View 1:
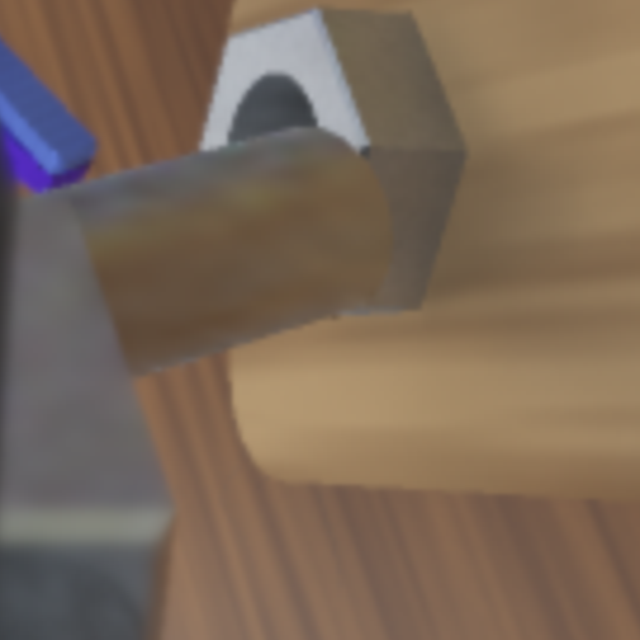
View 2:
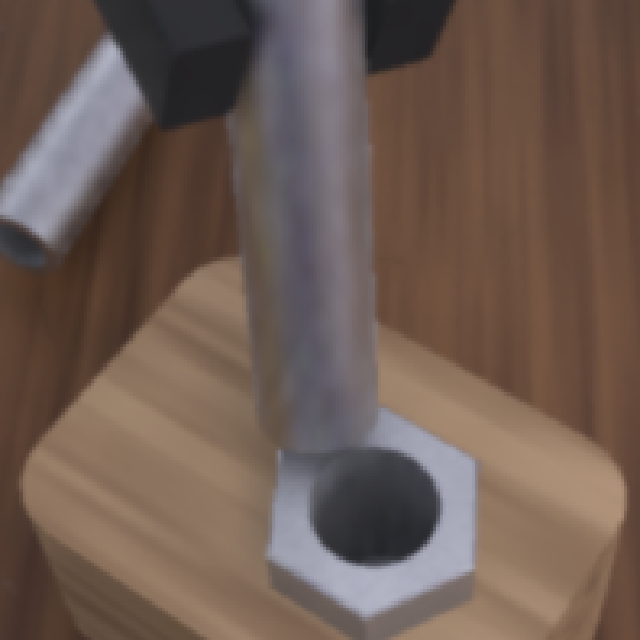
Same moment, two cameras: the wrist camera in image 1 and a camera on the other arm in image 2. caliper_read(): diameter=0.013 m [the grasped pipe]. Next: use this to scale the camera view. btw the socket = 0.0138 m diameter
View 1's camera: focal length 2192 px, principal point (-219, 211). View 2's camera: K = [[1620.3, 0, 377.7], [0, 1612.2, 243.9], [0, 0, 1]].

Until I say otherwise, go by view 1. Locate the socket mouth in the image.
(270, 165)
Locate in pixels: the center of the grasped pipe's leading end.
(320, 219)
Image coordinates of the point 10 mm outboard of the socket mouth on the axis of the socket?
(146, 161)
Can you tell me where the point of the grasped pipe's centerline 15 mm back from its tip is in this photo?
(149, 268)
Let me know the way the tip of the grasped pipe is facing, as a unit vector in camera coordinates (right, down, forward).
[0.85, -0.21, 0.48]
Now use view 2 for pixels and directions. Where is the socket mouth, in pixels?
(374, 506)
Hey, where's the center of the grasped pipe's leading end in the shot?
(318, 412)
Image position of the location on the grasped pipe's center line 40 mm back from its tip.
(296, 86)
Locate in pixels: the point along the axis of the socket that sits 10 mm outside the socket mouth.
(372, 460)
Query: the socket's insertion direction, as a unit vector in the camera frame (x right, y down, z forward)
[0.02, 0.58, 0.81]
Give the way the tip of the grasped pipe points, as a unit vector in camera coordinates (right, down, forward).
[0.03, 0.81, 0.59]
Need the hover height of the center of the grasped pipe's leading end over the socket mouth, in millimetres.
2.4 mm
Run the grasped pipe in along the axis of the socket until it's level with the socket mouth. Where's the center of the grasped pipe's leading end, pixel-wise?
(319, 423)
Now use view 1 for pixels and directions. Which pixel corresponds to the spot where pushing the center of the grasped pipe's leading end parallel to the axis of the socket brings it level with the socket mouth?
(351, 220)
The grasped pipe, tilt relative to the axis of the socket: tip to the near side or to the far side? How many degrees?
Far side, 13°
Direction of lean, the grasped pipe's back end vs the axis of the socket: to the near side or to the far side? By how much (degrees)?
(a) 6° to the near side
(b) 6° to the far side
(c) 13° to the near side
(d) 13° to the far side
c
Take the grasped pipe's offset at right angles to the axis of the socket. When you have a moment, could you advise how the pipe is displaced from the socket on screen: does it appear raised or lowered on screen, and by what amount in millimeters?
Lowered, 3.7 mm
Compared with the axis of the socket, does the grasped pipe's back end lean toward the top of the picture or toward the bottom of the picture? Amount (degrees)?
Down, 13°
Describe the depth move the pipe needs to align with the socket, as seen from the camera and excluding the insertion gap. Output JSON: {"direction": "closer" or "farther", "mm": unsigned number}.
{"direction": "farther", "mm": 11.0}
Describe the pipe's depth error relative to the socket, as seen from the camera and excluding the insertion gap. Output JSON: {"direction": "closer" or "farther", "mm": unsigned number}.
{"direction": "closer", "mm": 11.0}
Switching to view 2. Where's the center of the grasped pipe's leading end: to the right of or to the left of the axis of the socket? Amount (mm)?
Left, 5.2 mm
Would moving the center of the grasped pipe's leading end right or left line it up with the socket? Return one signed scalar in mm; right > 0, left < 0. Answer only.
5.2
